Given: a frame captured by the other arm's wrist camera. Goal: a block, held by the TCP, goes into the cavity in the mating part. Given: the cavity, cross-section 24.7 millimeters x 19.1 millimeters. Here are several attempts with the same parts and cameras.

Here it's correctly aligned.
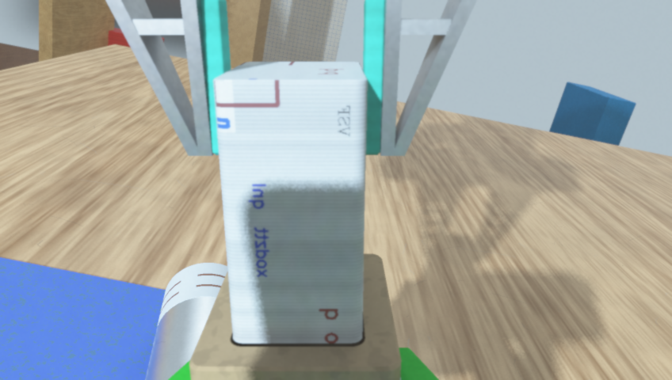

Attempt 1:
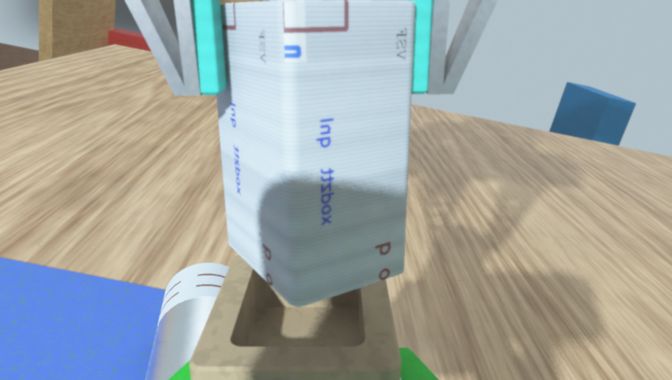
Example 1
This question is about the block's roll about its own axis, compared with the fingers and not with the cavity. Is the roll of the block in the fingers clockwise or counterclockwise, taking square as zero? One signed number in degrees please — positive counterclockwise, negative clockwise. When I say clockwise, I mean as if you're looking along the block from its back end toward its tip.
32
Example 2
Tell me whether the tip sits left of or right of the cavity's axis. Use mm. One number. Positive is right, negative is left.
1.5
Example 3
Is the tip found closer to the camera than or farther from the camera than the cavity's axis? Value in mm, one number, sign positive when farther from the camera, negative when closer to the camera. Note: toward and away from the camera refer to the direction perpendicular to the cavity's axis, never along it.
-2.1
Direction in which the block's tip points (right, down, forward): [0.01, 0.94, 0.33]

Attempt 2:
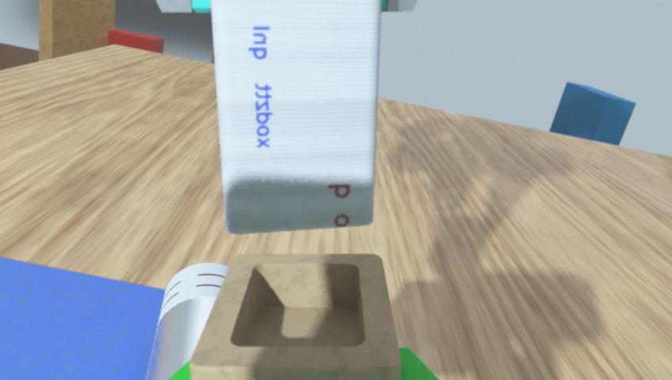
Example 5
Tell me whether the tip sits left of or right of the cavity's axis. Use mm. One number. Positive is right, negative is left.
-1.2
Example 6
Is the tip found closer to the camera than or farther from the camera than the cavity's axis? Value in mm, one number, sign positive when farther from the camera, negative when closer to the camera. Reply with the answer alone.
-3.5
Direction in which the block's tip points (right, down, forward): [-0.01, 0.95, 0.33]

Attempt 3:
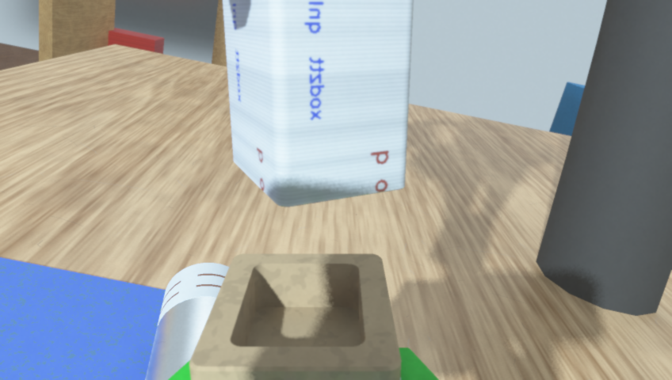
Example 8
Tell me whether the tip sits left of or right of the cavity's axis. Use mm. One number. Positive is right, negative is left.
2.0
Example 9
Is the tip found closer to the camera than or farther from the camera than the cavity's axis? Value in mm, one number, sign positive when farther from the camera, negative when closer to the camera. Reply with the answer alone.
-0.2
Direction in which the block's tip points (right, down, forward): [0.00, 0.95, 0.33]

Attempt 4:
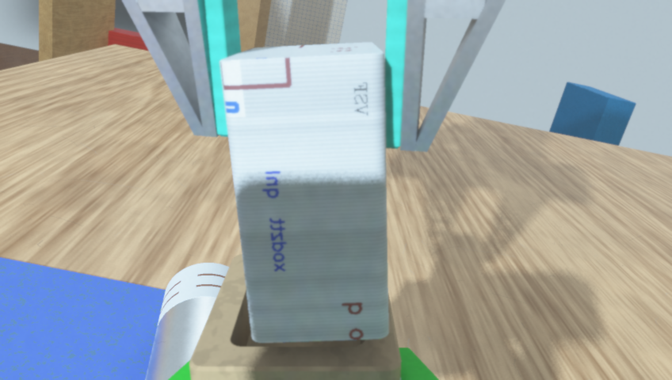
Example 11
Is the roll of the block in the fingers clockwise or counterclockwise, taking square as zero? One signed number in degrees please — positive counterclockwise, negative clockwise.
11
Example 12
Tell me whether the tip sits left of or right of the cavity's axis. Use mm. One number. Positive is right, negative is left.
3.2
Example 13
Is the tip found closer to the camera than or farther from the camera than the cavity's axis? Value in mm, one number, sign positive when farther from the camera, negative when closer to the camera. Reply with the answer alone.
-3.7
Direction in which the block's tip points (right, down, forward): [0.05, 0.95, 0.32]

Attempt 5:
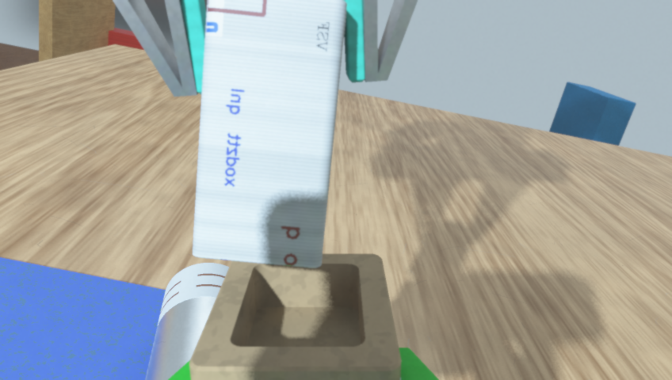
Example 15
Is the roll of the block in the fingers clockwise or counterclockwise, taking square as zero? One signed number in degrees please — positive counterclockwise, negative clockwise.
-3
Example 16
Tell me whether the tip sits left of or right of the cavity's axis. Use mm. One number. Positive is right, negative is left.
-5.4
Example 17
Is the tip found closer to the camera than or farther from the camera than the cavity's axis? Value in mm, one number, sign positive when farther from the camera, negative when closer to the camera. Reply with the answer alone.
4.1
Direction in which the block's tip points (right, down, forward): [-0.10, 0.98, 0.15]

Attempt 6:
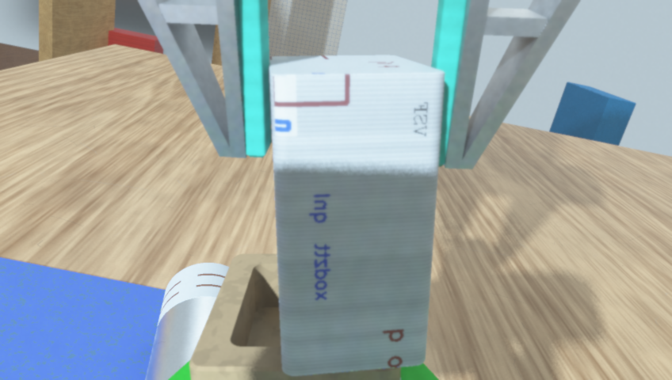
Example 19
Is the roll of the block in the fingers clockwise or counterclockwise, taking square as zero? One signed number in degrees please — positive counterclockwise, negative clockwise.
11
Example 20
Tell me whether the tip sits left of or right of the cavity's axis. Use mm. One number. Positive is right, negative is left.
6.2
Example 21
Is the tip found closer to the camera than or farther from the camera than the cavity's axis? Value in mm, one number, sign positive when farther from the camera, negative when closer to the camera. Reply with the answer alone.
-8.0
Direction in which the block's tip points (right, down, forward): [0.00, 0.95, 0.33]

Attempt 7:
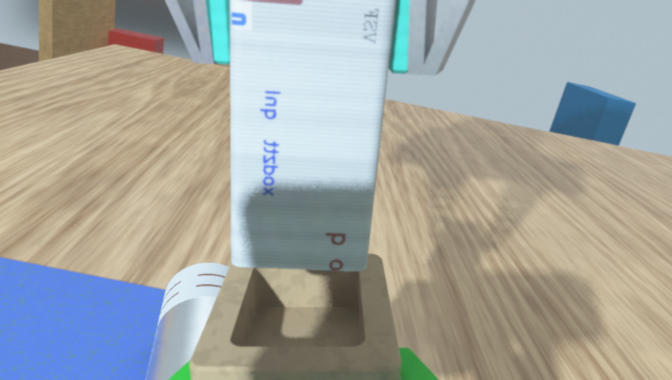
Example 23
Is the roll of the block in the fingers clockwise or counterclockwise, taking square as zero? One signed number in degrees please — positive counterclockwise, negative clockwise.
24
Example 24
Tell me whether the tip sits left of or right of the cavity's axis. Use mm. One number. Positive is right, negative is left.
0.0
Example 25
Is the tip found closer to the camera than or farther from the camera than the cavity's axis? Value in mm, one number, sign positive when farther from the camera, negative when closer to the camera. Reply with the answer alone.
0.2
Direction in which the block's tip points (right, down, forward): [-0.07, 0.92, 0.37]
